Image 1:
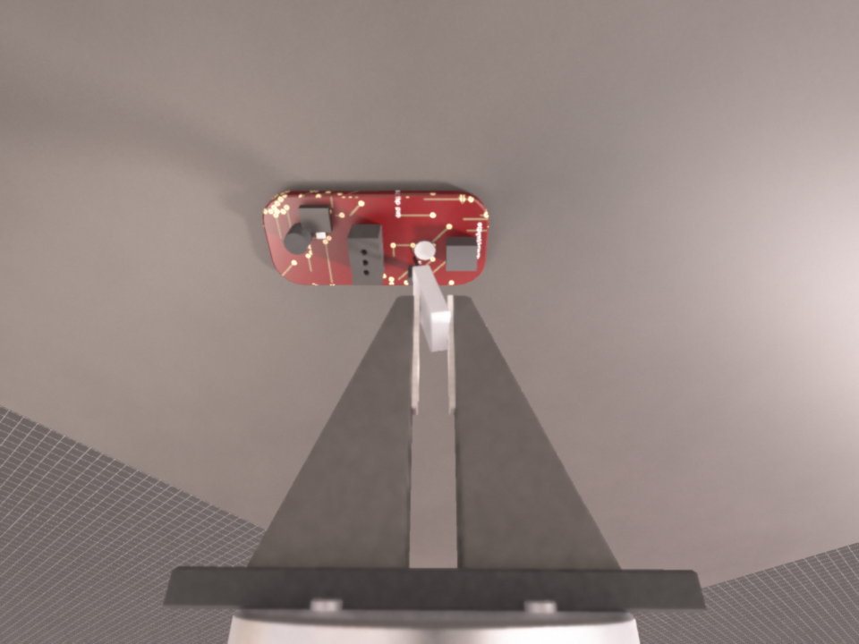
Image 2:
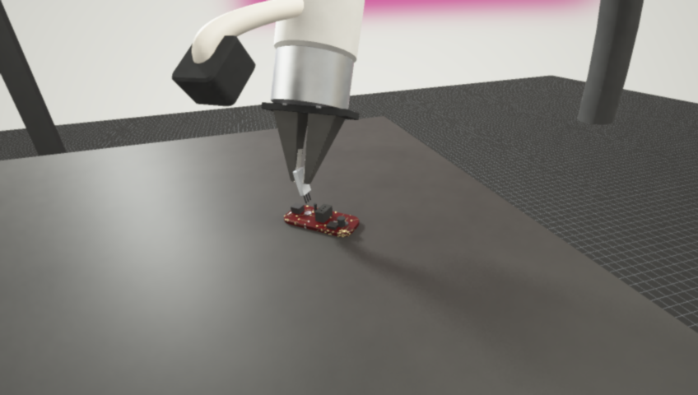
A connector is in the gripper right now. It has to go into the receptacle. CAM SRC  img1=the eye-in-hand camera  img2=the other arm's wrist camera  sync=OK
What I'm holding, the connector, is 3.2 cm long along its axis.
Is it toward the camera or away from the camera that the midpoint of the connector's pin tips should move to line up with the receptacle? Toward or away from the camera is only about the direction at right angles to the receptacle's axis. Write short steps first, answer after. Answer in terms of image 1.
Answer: Image 1: leading end at (415, 268), receptacle at (365, 262)
Image 2: leading end at (308, 201), receptacle at (323, 208)
Let g be the gap along the axis, d the offset away from image 1's camera, and s the offset to the right in image 1
s ≈ 14.9 mm
In image 1 it looks -2.3 mm out along the axis: 0.5 g + 0.86 d - 0.09 s = -2.3
In image 2 it looks 7.4 mm out along the axis: 0.87 g + 0.35 d + 0.34 s = 7.4
Solving: g = 4.1 mm, d = -3.5 mm
Final answer: away
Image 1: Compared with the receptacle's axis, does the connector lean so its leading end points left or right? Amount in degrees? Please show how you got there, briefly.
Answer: Leading end at (415, 268)
30 mm back along its center line: (438, 328)
If it were straight, that would be at (410, 330)
The difference has a component of 26.7 px right
At about 4.13 px/mm, that's 26.7 / 4.13 = 6.5 mm
Its tail end leans asin(6.5 / 30) = 13° that way, so its leading end points left
Final answer: 13° left
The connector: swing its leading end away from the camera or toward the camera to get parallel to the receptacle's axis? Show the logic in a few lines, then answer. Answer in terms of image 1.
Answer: Leading end at (415, 268)
30 mm back along its center line: (438, 328)
If it were straight, that would be at (410, 330)
The difference has a component of 5.4 px toward the camera
At about 3.31 px/mm, that's 5.4 / 3.31 = 1.6 mm
Its tail end leans asin(1.6 / 30) = 3° that way, so its leading end points away from the camera
Final answer: toward
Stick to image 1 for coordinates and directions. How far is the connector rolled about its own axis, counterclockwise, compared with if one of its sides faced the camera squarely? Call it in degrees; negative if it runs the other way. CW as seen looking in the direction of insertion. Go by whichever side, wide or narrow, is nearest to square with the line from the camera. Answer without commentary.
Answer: -17
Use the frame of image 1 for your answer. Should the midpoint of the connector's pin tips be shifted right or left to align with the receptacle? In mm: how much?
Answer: 14.9 mm left
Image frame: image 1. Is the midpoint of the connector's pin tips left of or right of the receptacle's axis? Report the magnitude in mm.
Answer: 14.9 mm right
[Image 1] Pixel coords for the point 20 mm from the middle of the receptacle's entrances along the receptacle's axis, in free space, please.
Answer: (355, 299)
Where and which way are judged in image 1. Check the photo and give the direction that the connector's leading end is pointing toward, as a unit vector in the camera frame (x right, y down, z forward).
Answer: [-0.21, -0.58, 0.79]
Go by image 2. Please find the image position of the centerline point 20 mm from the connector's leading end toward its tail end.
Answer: (302, 181)
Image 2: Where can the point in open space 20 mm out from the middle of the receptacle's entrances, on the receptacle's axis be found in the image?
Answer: (321, 188)
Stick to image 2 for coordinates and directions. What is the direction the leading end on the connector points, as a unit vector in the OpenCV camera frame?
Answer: [0.24, 0.90, 0.37]
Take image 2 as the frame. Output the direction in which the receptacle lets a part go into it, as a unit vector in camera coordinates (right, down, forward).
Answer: [0.04, 0.89, 0.46]
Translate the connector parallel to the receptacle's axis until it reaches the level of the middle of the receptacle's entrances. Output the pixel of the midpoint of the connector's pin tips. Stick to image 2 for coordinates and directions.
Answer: (308, 205)
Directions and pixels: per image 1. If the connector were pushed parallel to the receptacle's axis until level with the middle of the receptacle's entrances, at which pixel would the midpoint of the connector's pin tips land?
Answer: (415, 261)
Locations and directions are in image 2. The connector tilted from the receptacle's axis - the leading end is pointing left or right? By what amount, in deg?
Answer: 11° right
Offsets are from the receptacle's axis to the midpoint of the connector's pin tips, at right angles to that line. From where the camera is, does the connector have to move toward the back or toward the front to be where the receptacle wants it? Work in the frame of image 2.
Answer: front
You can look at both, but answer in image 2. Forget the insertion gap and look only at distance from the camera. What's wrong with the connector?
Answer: Too far from the camera.
